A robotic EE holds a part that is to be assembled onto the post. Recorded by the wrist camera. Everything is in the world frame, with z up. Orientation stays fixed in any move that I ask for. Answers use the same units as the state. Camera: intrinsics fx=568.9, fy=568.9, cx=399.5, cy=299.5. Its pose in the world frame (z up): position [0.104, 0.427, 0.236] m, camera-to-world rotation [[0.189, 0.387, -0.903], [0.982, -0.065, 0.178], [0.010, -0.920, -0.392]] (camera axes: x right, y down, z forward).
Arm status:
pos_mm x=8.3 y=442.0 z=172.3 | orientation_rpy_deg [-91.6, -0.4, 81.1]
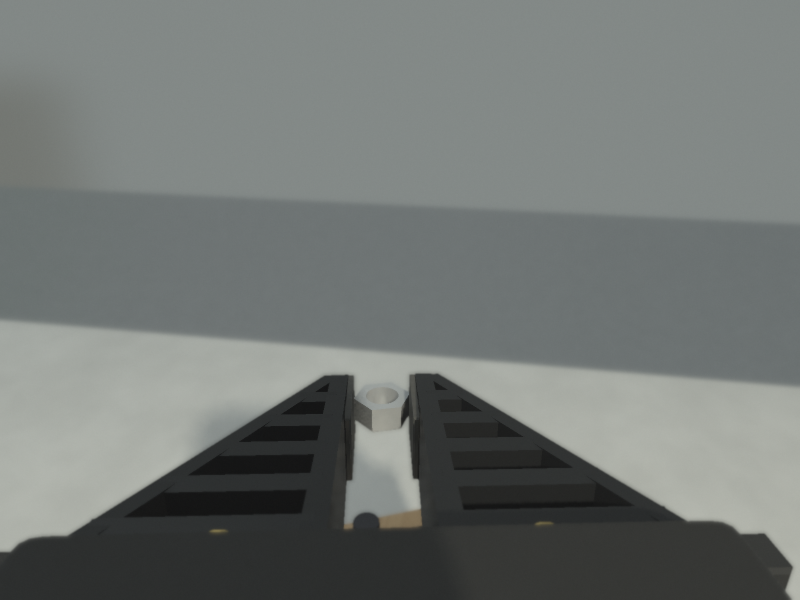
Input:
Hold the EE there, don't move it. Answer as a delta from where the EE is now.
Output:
x=0.0 y=0.0 z=0.0
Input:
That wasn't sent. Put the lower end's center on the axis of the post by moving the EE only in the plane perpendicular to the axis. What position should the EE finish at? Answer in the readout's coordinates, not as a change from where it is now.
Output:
x=8.2 y=438.5 z=172.3
